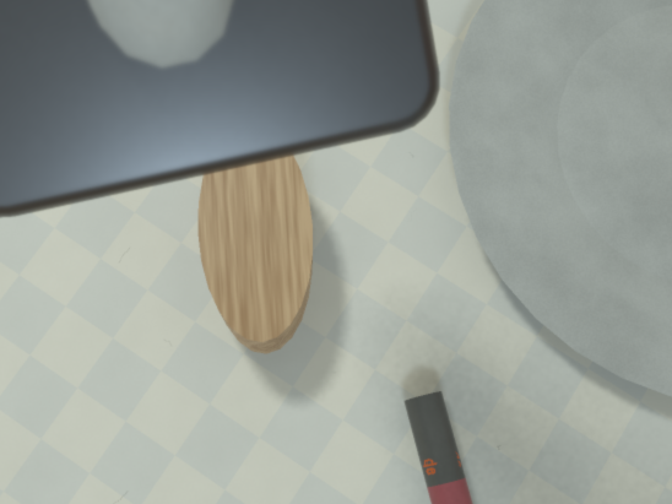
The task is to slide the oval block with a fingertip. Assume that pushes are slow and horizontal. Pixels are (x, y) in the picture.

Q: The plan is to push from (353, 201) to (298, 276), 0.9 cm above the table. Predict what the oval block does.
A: It slides, and turns clockwise by about 20° (seen from above).
